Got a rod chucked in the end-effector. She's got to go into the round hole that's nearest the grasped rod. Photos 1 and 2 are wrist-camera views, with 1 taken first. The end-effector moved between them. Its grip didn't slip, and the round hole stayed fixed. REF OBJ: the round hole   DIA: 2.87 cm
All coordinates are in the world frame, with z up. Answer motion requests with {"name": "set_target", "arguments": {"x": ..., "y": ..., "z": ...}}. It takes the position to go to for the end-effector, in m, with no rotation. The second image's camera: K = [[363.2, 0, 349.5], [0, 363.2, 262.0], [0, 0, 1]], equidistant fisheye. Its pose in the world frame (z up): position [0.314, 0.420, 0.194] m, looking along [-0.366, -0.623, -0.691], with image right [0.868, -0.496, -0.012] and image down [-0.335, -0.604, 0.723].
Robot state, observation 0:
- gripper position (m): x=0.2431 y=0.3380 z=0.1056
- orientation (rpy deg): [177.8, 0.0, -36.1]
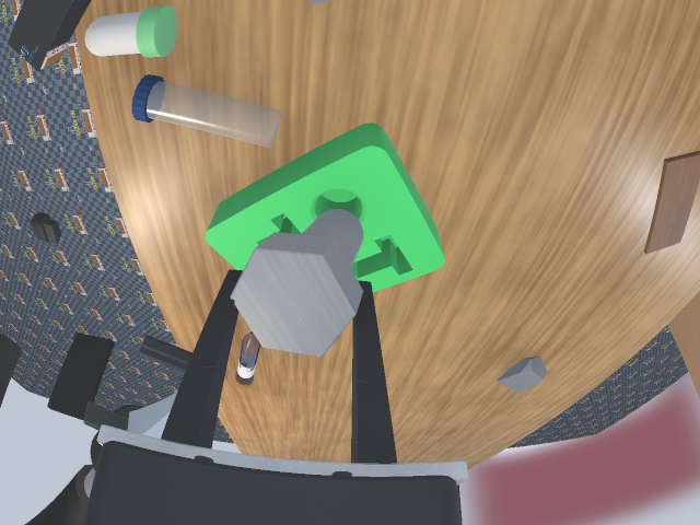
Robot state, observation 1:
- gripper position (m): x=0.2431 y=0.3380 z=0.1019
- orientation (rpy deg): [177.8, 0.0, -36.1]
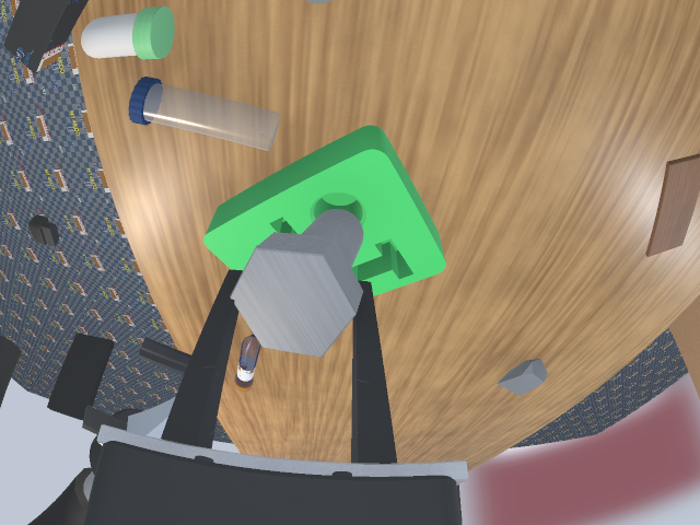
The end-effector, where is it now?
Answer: x=0.2431 y=0.3380 z=0.1019
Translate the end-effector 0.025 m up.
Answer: {"name": "set_target", "arguments": {"x": 0.2431, "y": 0.3380, "z": 0.1269}}
